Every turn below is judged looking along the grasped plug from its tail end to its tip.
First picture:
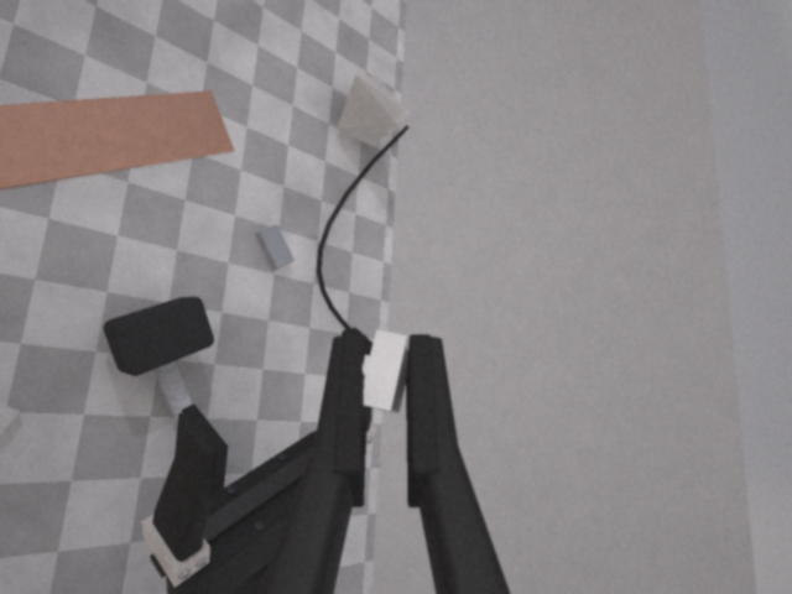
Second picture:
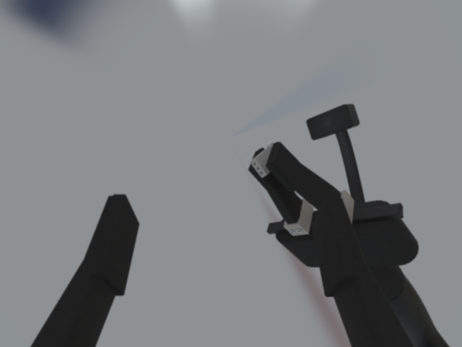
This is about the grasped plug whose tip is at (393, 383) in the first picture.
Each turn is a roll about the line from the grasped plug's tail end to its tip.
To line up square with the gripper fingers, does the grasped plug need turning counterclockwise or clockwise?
Counterclockwise
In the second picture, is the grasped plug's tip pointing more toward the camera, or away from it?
Toward
